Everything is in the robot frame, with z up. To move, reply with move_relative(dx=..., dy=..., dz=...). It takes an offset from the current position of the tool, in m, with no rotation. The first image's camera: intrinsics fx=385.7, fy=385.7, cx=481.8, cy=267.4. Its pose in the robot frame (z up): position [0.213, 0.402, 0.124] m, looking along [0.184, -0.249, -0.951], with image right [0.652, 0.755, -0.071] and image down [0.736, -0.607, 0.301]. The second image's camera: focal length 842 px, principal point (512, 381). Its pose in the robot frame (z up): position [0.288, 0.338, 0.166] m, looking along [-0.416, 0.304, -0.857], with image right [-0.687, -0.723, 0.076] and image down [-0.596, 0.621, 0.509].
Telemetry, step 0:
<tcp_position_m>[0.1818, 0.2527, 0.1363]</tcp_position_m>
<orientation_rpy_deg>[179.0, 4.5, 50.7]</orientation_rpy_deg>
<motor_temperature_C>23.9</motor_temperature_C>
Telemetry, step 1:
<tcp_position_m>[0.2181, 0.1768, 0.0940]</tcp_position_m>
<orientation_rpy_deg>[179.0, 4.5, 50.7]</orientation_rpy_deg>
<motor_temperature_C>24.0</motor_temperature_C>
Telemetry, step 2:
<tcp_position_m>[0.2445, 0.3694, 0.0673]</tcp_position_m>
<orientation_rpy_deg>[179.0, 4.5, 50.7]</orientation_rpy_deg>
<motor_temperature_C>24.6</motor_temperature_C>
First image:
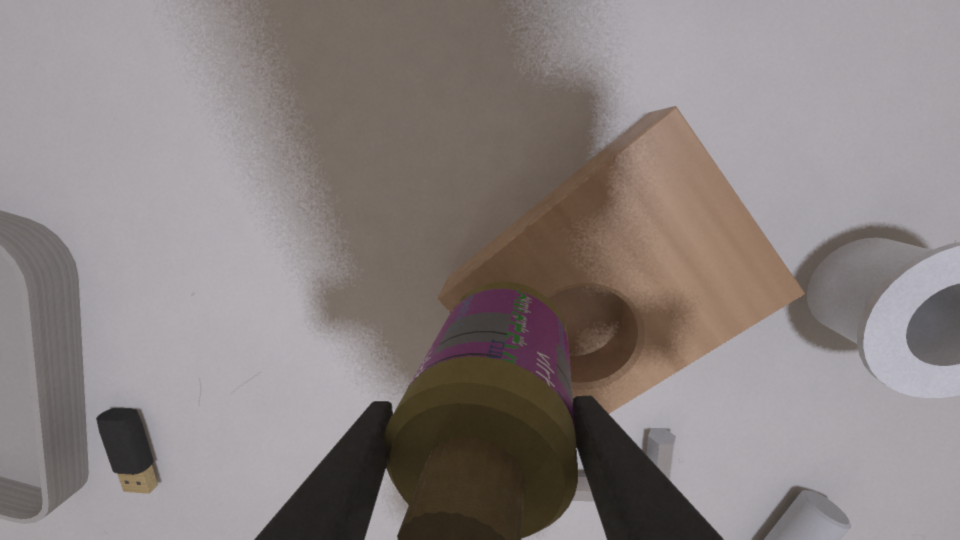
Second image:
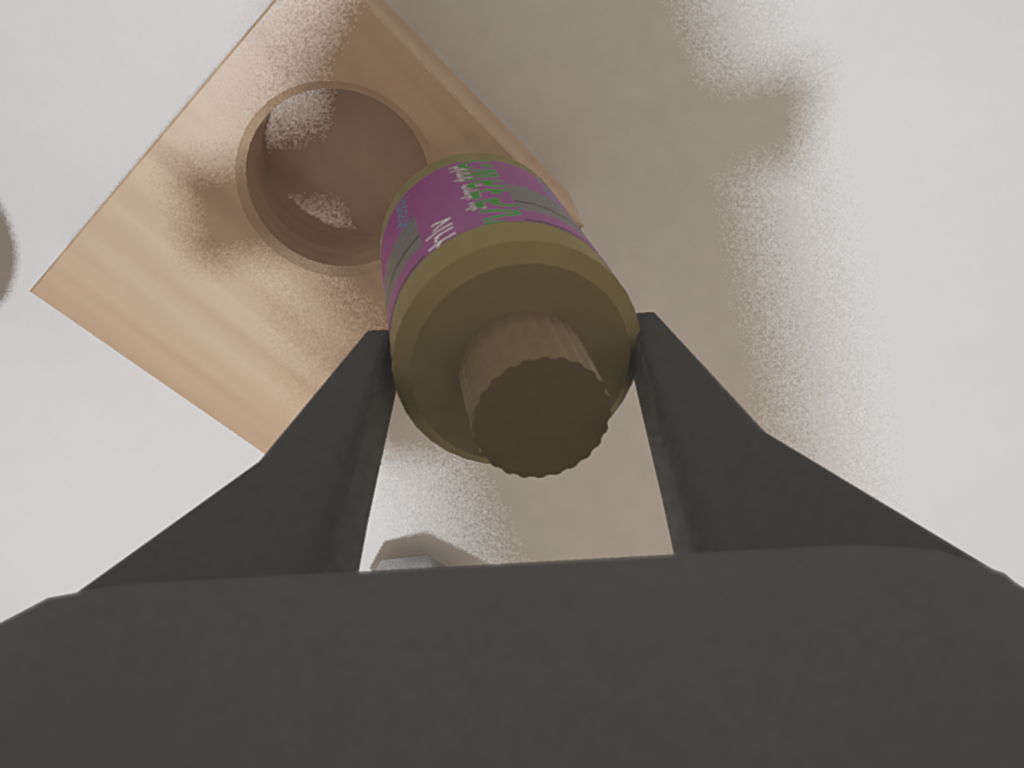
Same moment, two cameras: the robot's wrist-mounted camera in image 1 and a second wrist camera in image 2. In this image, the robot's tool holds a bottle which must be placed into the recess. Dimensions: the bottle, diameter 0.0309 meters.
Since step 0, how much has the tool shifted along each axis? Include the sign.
[0.0627, 0.1167, -0.0690]

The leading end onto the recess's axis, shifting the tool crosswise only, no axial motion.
move_relative(dx=0.0203, dy=0.0123, dz=0.0000)

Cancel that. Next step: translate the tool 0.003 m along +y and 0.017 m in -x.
move_relative(dx=-0.0170, dy=0.0030, dz=0.0000)
